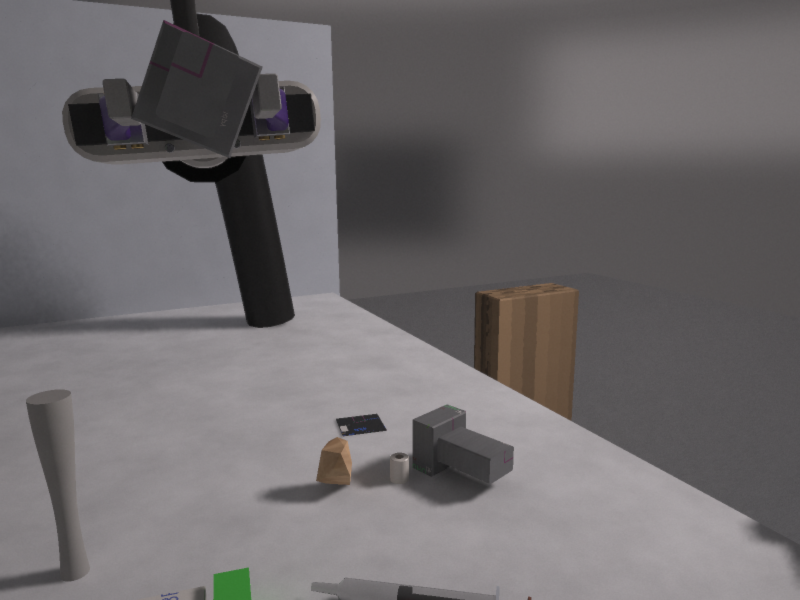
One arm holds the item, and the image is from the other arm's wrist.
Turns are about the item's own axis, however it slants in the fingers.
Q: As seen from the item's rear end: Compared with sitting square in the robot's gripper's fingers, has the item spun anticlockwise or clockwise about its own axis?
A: Anticlockwise
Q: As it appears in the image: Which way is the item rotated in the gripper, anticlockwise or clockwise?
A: Clockwise
